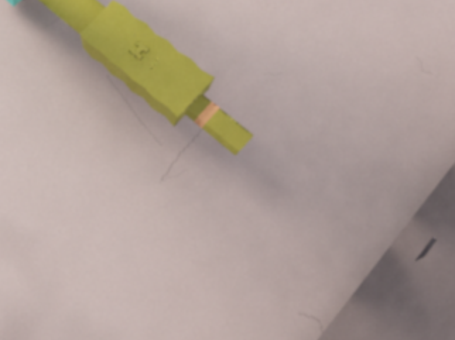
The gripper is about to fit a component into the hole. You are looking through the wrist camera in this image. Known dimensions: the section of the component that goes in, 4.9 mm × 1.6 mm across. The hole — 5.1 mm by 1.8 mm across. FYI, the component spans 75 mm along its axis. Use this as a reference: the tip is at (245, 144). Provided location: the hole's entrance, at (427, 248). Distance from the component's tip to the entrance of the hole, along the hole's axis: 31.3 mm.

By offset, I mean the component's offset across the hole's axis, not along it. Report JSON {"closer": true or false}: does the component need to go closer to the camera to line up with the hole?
{"closer": false}

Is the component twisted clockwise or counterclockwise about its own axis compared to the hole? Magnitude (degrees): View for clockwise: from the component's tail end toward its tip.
5° clockwise

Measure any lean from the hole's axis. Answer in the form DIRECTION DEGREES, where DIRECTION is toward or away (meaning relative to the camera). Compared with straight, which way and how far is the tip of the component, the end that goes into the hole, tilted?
toward 4

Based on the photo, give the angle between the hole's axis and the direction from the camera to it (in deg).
70

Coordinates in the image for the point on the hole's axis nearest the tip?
(266, 120)

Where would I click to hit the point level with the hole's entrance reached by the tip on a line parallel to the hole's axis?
(405, 275)

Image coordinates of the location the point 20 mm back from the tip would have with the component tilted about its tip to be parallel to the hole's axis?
(154, 70)

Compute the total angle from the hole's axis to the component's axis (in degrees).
4
